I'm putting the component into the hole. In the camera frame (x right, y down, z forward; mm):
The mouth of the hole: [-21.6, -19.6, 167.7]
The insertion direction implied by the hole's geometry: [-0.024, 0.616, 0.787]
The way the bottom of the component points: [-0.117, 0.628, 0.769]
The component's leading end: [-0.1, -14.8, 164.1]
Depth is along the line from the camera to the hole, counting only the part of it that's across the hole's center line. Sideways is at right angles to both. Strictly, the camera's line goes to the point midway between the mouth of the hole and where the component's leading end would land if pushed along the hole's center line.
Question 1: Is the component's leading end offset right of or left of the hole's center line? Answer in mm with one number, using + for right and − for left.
21

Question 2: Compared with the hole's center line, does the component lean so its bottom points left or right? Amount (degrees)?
left, 5°

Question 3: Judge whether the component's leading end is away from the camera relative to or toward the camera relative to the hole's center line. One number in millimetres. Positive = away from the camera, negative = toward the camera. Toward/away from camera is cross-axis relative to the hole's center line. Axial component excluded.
-7

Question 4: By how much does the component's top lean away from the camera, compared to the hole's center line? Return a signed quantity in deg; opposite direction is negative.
1
